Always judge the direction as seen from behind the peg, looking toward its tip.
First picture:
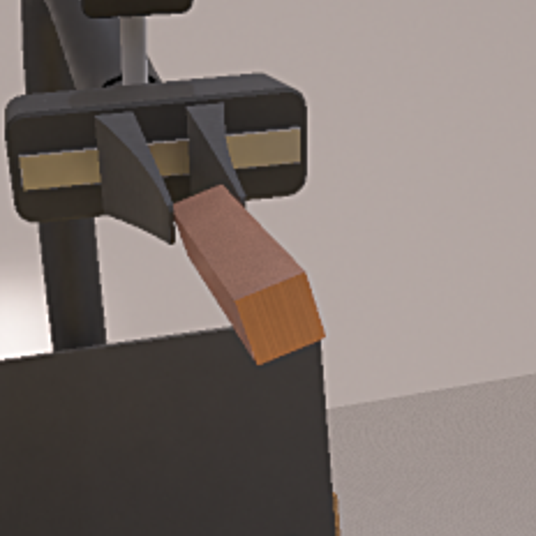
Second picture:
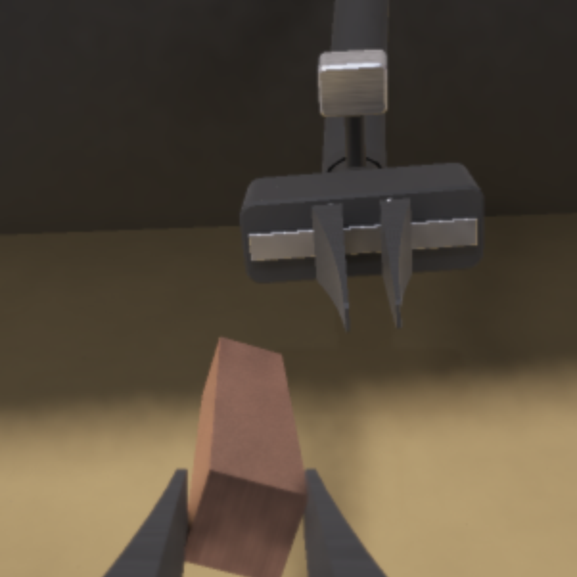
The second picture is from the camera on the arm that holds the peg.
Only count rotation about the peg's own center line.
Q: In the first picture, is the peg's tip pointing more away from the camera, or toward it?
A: Toward
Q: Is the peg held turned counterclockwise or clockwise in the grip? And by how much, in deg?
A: 16.3° clockwise
